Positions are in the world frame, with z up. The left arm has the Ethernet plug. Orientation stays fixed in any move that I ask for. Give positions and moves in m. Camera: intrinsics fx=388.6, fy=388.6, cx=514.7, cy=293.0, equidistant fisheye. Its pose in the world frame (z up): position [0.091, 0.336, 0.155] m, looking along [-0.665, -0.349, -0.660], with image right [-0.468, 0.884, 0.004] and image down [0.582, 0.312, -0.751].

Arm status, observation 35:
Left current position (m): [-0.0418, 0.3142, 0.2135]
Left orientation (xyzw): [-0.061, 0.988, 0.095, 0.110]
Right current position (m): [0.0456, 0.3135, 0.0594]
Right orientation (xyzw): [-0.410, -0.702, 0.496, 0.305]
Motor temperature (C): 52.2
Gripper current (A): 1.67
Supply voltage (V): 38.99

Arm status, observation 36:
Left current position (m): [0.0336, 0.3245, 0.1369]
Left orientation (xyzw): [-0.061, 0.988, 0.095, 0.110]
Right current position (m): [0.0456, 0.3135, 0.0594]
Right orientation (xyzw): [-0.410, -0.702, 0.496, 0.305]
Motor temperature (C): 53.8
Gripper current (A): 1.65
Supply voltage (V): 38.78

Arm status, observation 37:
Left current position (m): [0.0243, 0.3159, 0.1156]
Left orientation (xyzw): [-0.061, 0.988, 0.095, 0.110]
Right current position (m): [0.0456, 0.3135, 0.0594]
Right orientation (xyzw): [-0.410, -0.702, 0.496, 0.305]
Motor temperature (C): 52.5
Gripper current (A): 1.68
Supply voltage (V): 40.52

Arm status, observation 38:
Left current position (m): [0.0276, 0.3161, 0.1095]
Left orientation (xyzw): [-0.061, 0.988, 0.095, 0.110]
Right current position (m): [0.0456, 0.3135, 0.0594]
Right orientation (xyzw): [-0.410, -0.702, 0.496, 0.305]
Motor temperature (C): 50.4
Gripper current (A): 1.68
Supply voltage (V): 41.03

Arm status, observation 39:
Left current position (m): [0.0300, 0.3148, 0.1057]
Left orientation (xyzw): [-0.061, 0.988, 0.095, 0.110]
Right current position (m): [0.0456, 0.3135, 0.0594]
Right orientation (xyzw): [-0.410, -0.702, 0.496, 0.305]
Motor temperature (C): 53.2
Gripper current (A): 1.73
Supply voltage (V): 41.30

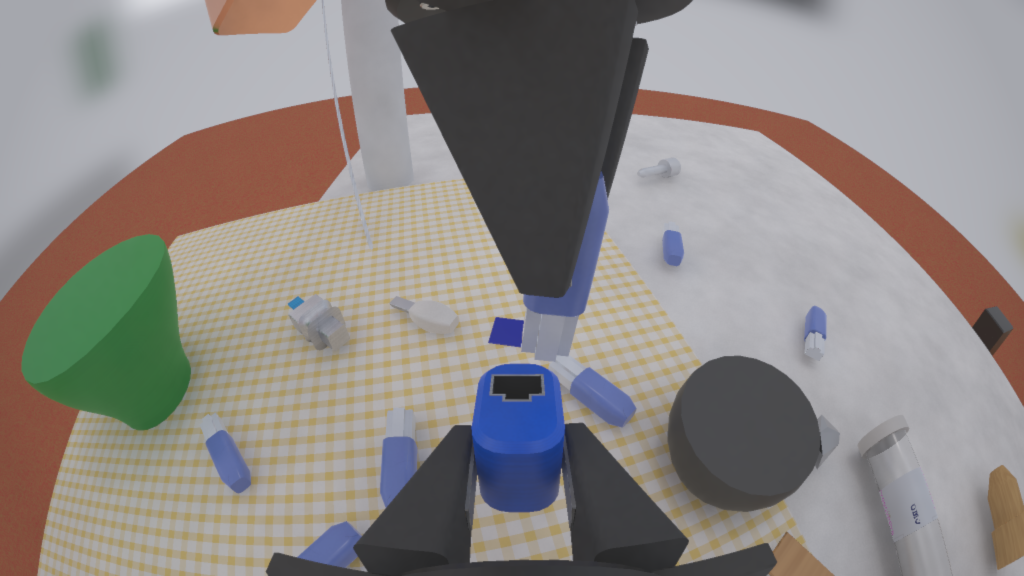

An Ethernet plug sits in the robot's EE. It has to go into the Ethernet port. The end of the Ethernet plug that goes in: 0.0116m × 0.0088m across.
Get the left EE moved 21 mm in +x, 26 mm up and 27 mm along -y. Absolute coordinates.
[0.0510, 0.2878, 0.1317]
